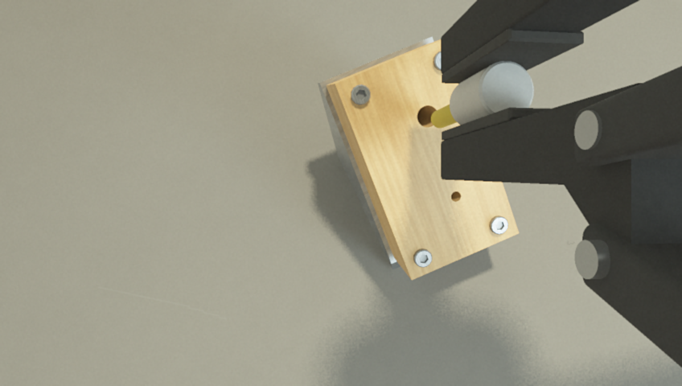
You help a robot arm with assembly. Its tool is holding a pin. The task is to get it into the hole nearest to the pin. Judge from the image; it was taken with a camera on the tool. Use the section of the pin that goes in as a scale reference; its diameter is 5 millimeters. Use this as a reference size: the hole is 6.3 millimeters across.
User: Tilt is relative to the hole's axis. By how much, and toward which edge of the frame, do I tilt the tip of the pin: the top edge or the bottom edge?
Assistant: 10° toward the top edge
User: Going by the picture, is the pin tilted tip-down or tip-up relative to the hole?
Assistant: tip-down
